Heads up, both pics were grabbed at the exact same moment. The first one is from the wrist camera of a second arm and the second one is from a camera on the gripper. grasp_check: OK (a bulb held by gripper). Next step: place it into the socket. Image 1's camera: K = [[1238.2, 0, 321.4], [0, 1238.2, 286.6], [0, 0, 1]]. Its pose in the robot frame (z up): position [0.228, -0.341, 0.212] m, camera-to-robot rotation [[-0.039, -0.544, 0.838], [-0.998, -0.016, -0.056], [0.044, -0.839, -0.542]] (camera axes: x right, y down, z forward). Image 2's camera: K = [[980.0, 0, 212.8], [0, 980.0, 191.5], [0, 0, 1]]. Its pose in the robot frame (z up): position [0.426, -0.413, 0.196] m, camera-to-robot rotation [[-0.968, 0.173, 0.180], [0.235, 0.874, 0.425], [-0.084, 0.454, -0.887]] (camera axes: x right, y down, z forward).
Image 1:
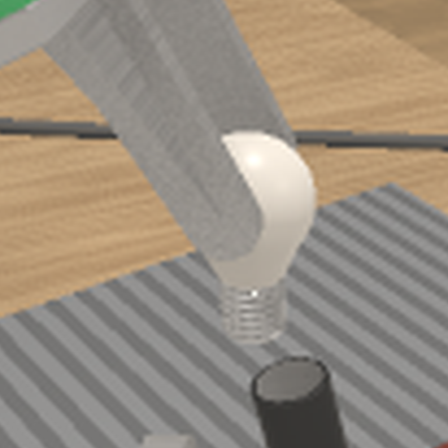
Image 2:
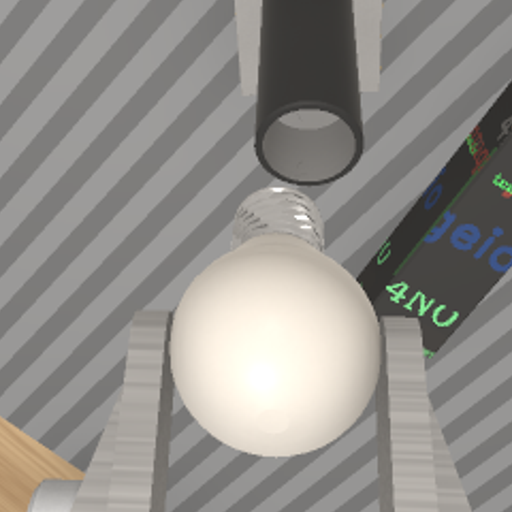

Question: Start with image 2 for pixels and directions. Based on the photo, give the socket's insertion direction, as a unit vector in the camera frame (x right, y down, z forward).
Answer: [0.07, -0.66, 0.75]

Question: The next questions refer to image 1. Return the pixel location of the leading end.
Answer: [254, 326]

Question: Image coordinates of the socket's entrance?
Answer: [289, 379]

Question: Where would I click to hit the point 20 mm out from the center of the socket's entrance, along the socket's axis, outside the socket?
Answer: [268, 301]

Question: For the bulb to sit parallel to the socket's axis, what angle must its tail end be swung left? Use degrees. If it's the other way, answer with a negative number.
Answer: +10

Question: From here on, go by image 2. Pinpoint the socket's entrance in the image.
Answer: [308, 146]

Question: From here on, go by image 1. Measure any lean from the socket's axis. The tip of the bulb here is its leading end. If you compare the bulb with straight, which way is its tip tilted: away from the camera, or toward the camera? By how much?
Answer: Away from the camera, 4 degrees

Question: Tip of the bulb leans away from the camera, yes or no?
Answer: Yes

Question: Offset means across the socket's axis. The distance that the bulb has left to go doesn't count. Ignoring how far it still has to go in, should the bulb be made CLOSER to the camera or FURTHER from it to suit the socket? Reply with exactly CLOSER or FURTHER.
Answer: CLOSER

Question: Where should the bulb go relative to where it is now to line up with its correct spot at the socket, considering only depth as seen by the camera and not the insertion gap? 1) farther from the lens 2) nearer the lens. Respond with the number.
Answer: 2

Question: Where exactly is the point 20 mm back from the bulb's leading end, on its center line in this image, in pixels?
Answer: [250, 245]

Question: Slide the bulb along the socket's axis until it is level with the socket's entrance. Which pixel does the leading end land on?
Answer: [266, 368]

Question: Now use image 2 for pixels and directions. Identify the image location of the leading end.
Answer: [278, 222]

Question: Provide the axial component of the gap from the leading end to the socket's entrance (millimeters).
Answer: 11

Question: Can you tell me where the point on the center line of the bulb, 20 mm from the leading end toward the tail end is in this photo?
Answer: [276, 299]

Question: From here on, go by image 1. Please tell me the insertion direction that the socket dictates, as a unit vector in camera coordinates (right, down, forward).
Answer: [0.20, 0.84, 0.50]

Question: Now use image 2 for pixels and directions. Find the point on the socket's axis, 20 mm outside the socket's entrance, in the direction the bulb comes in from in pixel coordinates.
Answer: [309, 233]

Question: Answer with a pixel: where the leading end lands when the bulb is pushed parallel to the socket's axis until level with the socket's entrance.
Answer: [279, 176]
